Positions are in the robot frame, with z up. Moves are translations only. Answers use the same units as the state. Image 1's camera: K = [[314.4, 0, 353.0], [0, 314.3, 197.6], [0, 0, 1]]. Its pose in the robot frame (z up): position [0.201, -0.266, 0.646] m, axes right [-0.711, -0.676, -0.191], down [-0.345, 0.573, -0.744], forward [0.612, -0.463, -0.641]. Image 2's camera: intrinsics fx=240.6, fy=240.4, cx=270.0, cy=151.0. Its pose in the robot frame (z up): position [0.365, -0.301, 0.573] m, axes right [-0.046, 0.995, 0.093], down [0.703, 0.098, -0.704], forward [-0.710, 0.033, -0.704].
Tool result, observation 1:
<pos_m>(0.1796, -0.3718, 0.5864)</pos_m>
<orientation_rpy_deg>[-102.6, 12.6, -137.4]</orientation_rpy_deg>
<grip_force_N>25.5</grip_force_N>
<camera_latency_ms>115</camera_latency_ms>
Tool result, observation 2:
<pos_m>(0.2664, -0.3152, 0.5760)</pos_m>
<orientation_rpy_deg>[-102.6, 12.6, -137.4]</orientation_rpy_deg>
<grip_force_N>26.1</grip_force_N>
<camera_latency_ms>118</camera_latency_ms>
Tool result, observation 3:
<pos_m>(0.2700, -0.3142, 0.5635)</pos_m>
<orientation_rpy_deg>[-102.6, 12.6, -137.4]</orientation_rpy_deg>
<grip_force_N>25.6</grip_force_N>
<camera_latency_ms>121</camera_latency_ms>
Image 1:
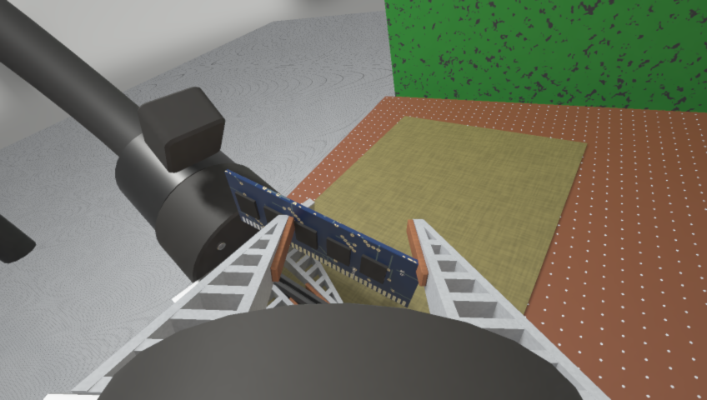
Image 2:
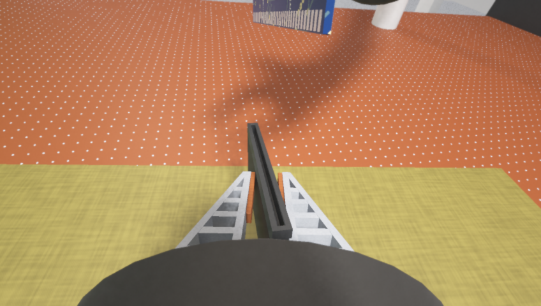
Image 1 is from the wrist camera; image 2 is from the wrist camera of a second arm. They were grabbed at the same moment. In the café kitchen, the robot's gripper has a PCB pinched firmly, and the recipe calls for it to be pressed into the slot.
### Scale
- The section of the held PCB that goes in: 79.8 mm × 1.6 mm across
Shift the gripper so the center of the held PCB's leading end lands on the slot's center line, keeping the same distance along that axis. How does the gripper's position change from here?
(-0.0053, -0.0034, -0.0017)
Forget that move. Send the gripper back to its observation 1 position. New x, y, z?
(0.1796, -0.3718, 0.5864)
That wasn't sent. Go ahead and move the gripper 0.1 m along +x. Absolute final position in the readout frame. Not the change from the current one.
(0.3700, -0.3142, 0.5635)
